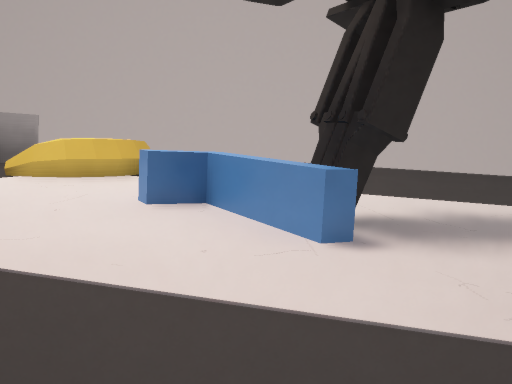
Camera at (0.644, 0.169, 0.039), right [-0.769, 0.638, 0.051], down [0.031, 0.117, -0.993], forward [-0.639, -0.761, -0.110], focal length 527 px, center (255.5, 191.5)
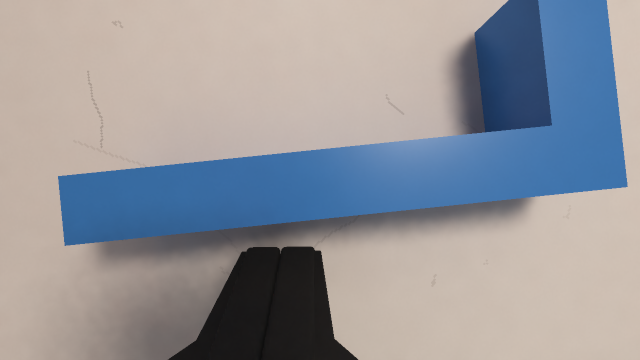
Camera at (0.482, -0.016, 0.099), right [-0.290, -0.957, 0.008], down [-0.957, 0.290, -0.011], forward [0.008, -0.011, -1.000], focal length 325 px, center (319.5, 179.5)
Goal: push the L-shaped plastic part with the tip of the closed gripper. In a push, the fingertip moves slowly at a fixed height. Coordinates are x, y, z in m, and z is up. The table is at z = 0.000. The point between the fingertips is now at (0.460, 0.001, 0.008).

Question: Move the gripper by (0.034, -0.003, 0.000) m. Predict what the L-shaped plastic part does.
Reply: It slides, and turns clockwise by about 20° (seen from above).

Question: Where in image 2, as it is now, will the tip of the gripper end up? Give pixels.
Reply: (259, 160)

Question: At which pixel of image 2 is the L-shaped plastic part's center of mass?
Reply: (382, 157)
